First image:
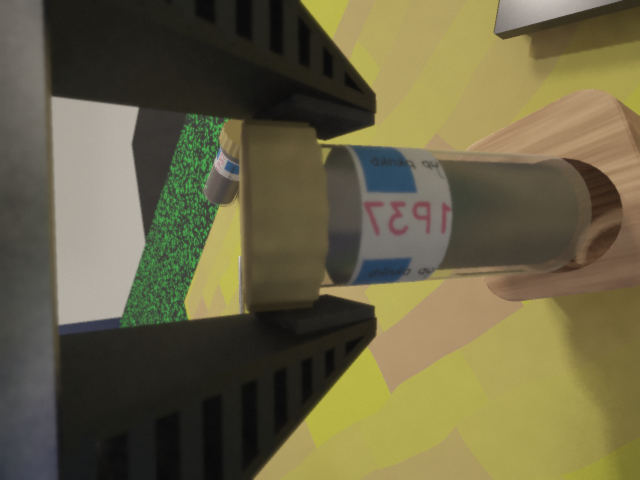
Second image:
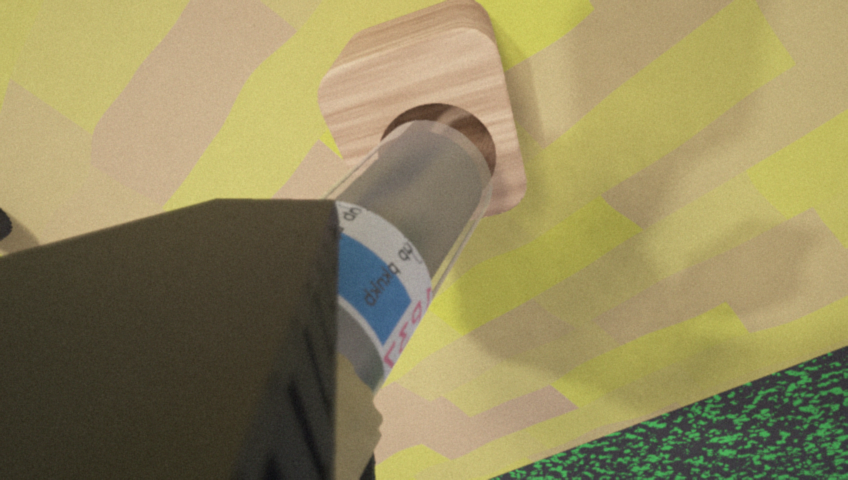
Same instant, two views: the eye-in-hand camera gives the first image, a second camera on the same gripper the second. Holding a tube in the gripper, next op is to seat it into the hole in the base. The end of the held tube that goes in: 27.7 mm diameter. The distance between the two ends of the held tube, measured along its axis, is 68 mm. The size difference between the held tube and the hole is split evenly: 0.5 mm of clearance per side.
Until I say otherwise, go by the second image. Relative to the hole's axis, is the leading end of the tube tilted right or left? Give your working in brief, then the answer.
Leading end at (435, 176)
30 mm back along its center line: (370, 256)
If it were straight, that would be at (428, 262)
The difference has a component of 60.0 px left
At about 5.58 px/mm, that's 60.0 / 5.58 = 10.8 mm
Its tail end leans asin(10.8 / 30) = 21° that way, so its leading end points right
Answer: Right
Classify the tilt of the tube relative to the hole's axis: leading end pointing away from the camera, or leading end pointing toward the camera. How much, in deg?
Toward, 3 deg
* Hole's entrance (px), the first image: (550, 215)
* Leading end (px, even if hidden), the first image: (536, 214)
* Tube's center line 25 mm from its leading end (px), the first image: (445, 215)
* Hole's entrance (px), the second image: (436, 160)
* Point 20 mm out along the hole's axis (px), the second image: (433, 206)
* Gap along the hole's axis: 7.9 mm
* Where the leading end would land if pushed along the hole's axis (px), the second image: (436, 159)
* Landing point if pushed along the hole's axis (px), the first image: (550, 215)
